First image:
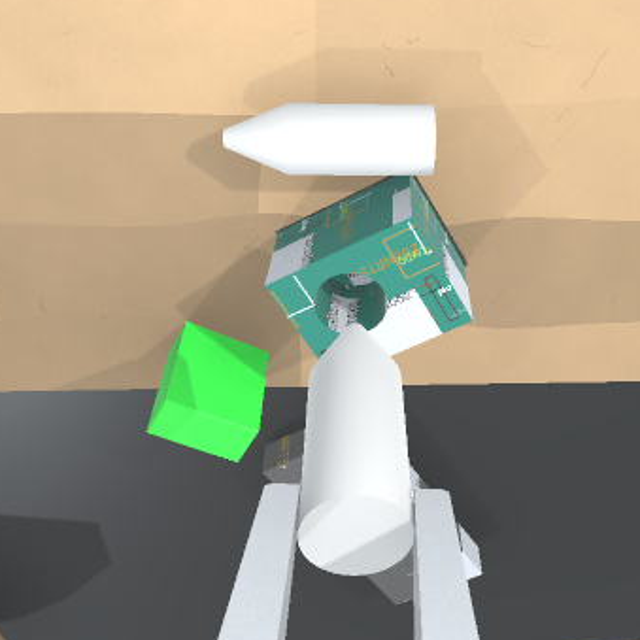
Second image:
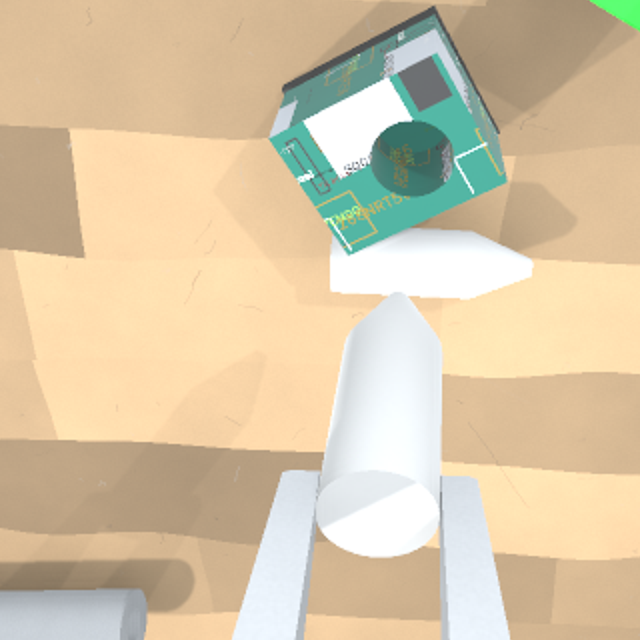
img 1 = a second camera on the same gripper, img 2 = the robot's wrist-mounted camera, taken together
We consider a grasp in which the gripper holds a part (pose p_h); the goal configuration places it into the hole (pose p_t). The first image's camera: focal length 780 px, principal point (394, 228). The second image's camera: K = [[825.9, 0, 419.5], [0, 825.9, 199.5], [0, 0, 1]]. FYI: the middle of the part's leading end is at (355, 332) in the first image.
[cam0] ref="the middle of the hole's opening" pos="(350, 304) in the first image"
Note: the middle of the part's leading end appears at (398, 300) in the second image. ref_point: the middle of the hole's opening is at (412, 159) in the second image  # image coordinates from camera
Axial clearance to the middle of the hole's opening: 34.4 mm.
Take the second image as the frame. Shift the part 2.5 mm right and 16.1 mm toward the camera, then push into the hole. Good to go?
Not yet. Tilt the part's back end 2 degrees right, pivoting on its tip. Then make that move, and slide it straight in.
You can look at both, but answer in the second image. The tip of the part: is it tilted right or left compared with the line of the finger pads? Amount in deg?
Right, 2 degrees
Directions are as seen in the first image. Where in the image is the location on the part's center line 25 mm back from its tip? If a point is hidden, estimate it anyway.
(355, 408)
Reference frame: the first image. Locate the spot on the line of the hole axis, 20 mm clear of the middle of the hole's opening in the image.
(347, 349)
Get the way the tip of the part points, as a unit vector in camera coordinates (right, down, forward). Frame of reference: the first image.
[-0.05, -0.48, 0.87]
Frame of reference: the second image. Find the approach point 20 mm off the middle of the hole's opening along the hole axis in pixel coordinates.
(412, 200)
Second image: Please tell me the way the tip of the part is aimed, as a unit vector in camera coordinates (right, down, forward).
[0.04, -0.48, 0.88]
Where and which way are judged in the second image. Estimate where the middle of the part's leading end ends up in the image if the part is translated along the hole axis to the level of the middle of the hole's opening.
(400, 218)
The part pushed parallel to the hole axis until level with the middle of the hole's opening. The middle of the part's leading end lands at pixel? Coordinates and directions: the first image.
(360, 253)
